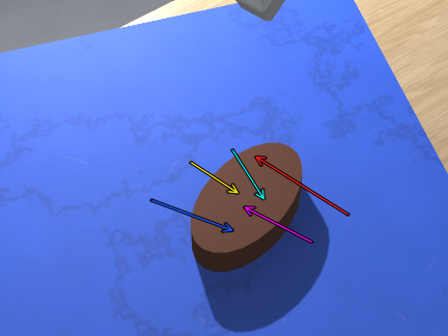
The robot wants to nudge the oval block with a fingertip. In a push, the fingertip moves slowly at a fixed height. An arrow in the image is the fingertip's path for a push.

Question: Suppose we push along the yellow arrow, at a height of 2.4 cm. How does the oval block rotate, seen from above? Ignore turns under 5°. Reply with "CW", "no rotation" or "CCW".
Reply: no rotation
